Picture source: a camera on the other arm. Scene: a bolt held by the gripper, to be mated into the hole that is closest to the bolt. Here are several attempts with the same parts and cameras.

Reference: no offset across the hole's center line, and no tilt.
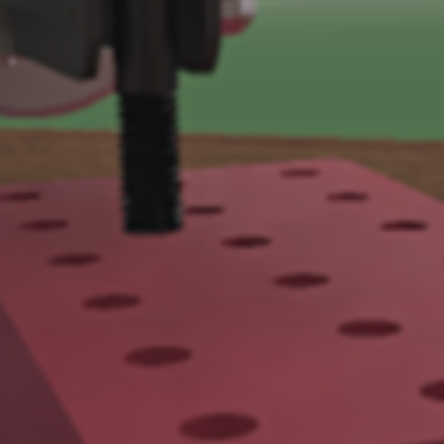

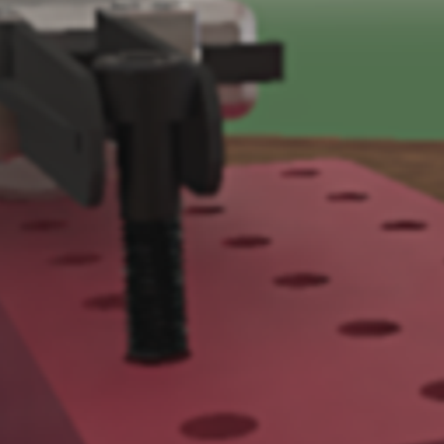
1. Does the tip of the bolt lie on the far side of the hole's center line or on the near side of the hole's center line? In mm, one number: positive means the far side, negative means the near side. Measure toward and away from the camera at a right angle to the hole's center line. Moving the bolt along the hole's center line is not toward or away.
0.0
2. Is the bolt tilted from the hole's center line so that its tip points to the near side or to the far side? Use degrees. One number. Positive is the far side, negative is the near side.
0
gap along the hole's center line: 1.0 mm

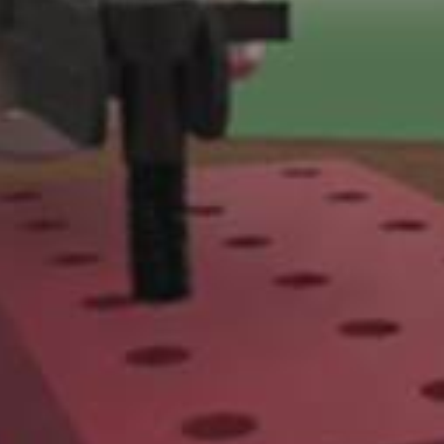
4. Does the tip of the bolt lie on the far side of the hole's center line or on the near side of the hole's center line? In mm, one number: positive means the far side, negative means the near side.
-4.9
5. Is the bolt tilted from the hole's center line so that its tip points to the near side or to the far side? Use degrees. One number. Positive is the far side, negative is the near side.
0
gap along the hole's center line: 10.6 mm

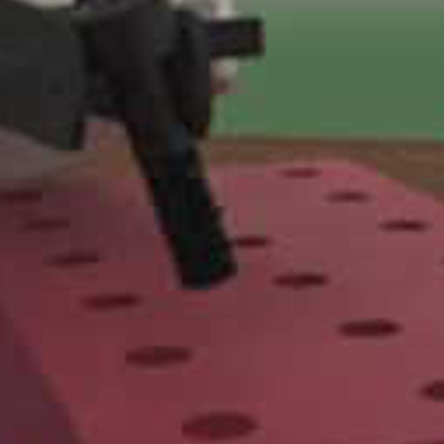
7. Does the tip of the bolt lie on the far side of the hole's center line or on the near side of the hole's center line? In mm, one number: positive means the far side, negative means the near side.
0.8
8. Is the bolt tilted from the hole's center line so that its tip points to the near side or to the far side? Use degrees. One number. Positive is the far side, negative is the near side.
4
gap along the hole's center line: 11.6 mm

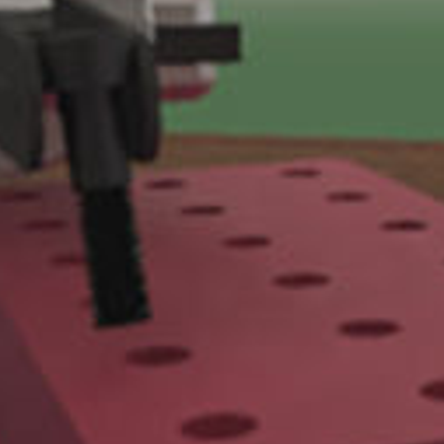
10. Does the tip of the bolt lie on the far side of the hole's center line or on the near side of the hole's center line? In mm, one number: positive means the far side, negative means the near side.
2.1
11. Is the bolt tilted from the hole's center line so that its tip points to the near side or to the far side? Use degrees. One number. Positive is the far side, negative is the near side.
-7
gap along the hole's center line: 5.0 mm

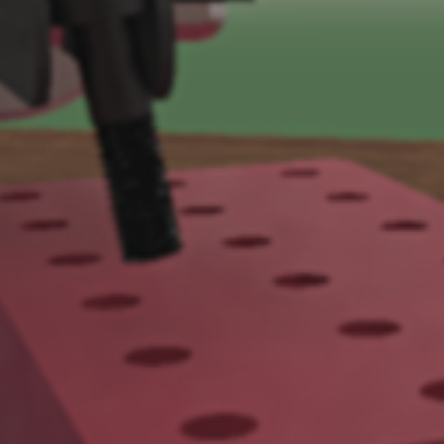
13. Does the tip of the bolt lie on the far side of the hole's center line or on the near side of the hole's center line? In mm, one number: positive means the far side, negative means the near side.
-3.9
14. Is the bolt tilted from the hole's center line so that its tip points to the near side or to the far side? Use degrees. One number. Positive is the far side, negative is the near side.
1
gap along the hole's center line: 17.1 mm

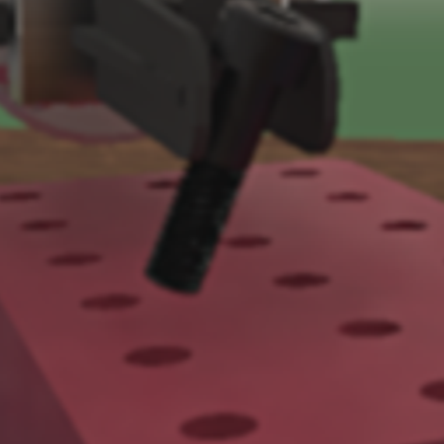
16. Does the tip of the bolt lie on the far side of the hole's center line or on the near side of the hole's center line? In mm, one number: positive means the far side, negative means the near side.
4.0
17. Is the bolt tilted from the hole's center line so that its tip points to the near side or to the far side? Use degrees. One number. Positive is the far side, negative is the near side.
6
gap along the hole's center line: 10.6 mm

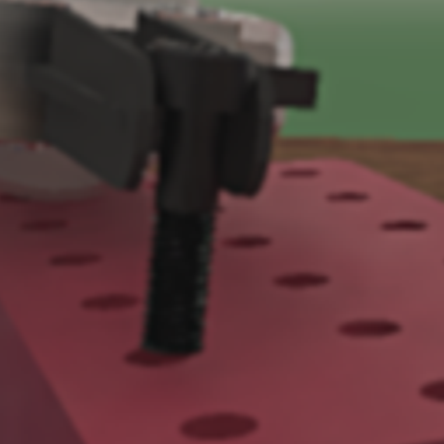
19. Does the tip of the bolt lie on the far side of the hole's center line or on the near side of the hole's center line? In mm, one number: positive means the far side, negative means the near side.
-8.6
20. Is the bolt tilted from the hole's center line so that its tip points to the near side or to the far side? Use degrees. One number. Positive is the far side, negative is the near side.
-2
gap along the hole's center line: 3.6 mm
